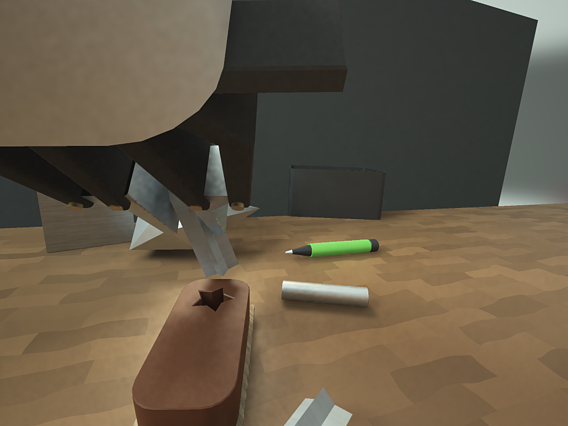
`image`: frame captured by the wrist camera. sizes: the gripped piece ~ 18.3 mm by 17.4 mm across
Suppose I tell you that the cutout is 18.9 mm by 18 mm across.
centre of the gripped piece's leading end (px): (222, 268)
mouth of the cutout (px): (213, 297)
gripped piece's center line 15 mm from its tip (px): (211, 244)
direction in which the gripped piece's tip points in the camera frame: [0.29, 0.90, 0.33]
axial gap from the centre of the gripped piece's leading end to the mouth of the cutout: 0.57 cm
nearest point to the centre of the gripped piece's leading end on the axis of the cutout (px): (212, 287)
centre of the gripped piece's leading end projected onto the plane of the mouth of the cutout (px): (222, 277)
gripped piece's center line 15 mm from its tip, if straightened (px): (221, 243)
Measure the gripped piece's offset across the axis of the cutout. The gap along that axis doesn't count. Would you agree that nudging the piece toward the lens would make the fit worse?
No
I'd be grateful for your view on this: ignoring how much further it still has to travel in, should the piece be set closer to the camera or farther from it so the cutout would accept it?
closer
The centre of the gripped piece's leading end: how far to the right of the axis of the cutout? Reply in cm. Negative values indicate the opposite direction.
0.52
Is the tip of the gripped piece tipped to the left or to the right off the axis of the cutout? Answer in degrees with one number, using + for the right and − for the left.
19
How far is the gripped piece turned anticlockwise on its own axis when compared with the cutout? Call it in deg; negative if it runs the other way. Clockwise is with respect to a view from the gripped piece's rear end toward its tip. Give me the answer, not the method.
-4
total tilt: 19°
